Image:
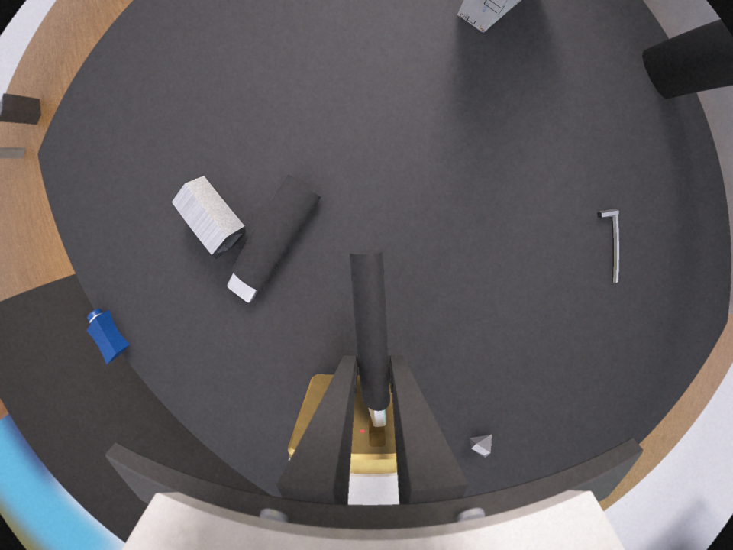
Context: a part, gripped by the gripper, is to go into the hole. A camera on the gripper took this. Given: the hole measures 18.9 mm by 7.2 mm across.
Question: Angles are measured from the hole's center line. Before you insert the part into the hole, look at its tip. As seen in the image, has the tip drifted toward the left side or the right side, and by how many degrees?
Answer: The right side, 3 degrees

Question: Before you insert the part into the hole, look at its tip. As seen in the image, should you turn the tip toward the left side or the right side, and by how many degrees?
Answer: The left side, 3 degrees

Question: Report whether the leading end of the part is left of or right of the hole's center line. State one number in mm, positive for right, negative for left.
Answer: 0.0

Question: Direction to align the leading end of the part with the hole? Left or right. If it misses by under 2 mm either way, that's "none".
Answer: none

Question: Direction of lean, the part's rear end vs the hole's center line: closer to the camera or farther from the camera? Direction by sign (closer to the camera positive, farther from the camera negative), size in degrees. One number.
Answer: -4

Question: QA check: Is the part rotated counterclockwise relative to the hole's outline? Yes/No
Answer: Yes

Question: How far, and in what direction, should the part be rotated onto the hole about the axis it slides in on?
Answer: 11 degrees clockwise

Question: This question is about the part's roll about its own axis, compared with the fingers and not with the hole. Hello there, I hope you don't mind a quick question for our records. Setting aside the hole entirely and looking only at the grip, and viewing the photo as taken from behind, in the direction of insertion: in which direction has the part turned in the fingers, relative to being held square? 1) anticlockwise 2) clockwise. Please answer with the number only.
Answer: 1

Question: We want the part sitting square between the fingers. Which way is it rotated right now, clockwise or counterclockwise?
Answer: Right now it's rotated counterclockwise, by 11°.

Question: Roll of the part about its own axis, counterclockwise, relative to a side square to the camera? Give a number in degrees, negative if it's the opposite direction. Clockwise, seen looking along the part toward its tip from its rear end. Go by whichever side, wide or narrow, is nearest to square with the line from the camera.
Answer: 9

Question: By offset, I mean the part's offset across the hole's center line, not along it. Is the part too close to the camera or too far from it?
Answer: Too far

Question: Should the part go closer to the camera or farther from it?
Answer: Closer

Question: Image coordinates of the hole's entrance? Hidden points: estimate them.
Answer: [376, 431]

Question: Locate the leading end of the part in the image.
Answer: [376, 415]

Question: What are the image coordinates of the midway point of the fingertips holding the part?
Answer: [373, 359]

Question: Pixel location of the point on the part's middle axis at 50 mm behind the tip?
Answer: [369, 306]

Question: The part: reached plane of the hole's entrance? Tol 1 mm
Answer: No

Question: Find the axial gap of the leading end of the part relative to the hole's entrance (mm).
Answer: 7.5 mm

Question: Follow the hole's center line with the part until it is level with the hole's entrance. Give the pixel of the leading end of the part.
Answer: [376, 426]
